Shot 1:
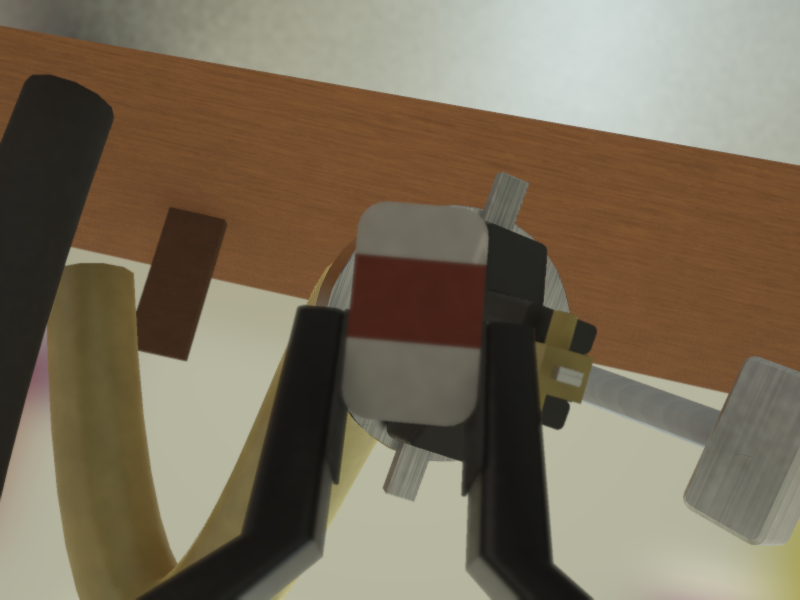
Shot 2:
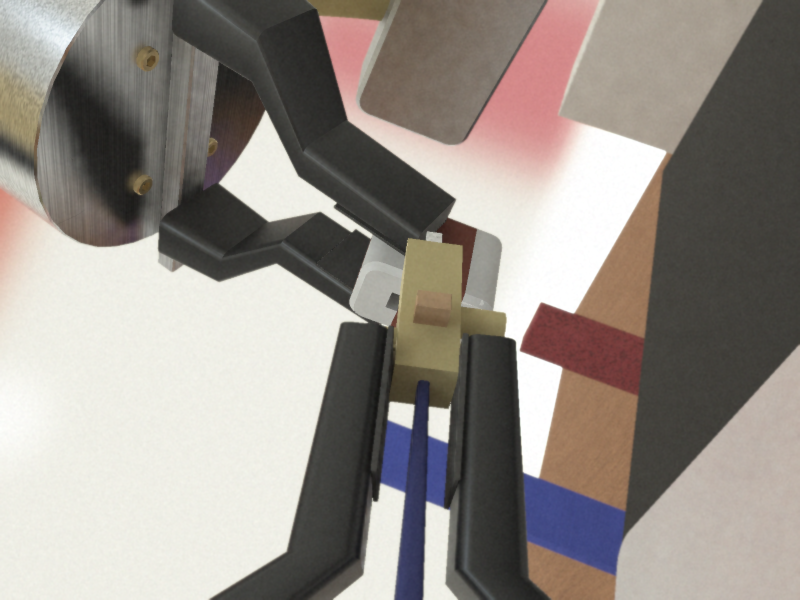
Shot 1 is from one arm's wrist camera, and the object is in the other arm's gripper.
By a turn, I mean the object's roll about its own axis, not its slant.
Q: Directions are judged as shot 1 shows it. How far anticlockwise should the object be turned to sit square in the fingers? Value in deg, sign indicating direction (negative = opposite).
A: -4.0
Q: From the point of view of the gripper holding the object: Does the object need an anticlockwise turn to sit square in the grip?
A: Yes
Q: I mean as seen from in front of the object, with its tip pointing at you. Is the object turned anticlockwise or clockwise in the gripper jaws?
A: Anticlockwise
